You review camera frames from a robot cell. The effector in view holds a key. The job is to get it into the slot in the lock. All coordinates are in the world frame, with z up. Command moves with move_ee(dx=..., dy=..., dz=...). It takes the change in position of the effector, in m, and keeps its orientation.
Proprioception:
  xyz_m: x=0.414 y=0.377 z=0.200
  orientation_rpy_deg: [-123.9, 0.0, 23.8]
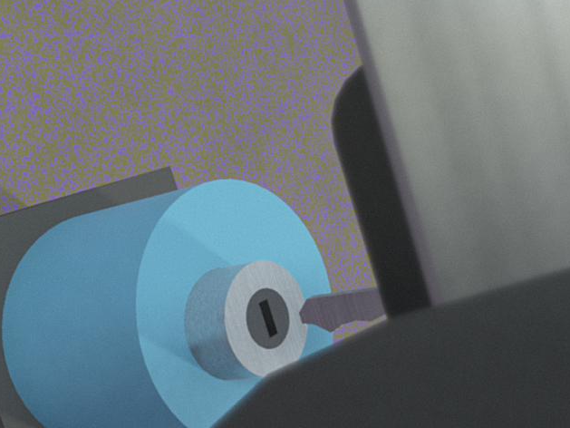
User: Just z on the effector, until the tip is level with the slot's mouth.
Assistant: move_ee(dx=0.000, dy=0.000, dz=-0.020)
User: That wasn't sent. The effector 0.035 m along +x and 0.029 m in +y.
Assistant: move_ee(dx=0.035, dy=0.029, dz=0.000)
